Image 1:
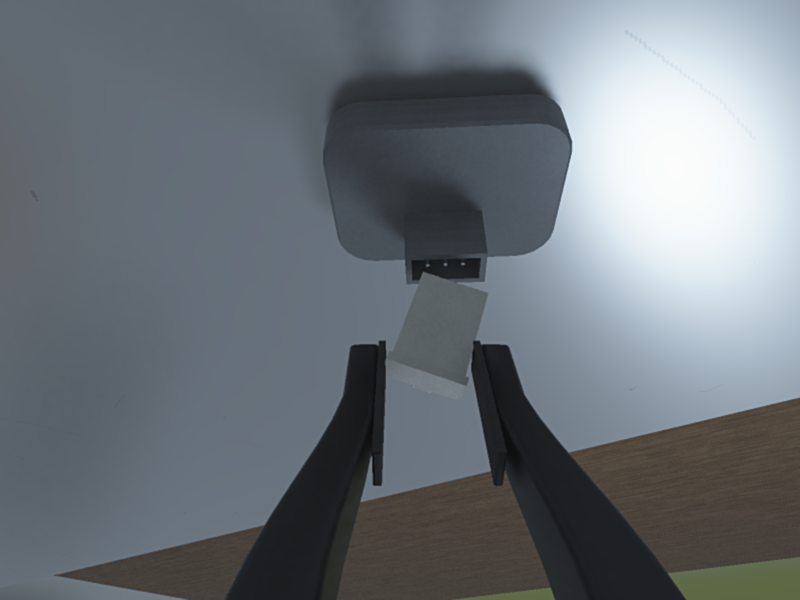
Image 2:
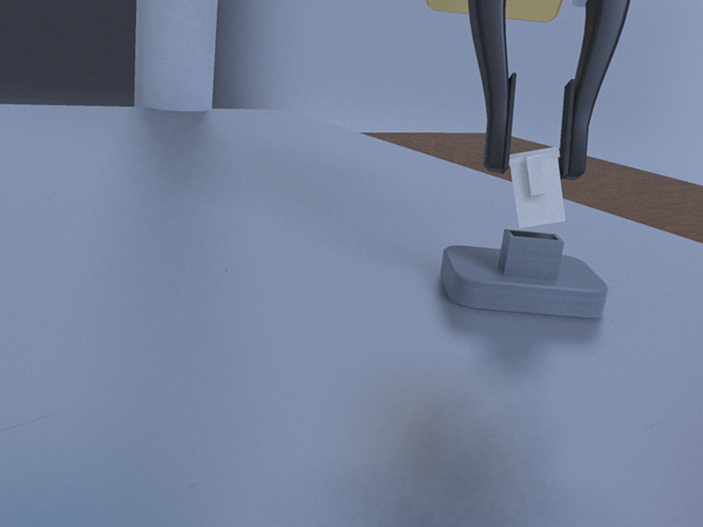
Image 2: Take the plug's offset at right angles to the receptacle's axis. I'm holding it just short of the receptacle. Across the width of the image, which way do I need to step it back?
To the left.

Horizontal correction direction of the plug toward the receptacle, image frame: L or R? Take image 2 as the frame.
L

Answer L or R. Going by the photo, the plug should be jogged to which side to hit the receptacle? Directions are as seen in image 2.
L

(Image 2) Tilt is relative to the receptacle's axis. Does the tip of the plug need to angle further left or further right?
Further left

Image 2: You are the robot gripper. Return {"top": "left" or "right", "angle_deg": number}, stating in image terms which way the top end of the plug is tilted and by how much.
{"top": "left", "angle_deg": 17}

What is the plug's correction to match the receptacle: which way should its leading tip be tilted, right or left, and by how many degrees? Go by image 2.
Left, 17 degrees

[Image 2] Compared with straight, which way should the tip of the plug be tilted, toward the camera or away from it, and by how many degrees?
Toward the camera, 5°

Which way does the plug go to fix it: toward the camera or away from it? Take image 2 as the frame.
Away from the camera, 1.1 mm.

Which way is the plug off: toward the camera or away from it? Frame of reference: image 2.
Toward the camera, 1.1 mm.
